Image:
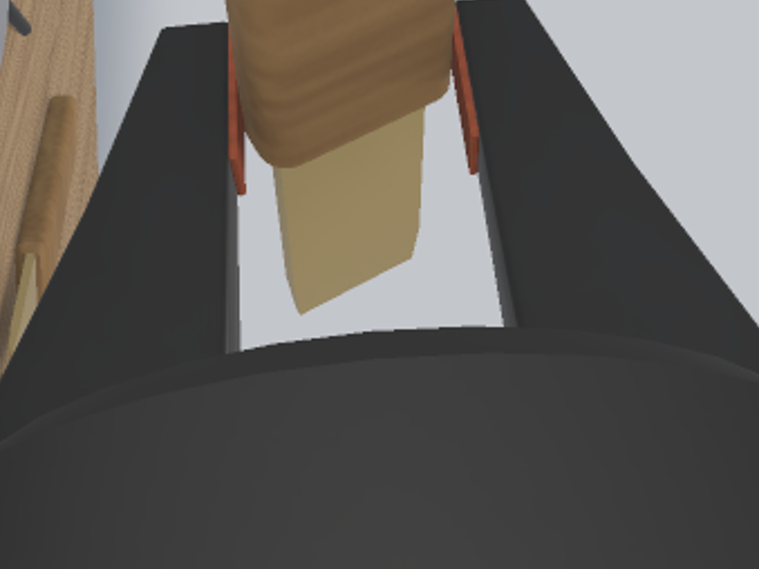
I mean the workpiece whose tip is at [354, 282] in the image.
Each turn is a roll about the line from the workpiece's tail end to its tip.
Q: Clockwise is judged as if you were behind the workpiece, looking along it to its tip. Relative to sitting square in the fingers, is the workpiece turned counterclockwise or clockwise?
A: Counterclockwise

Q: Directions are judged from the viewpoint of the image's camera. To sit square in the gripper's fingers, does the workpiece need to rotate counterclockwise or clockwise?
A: Clockwise

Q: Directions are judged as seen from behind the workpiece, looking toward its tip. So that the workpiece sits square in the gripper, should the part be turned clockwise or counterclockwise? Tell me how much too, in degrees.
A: Clockwise, 25 degrees

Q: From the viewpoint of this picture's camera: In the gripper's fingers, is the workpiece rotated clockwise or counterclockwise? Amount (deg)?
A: Counterclockwise, 25 degrees
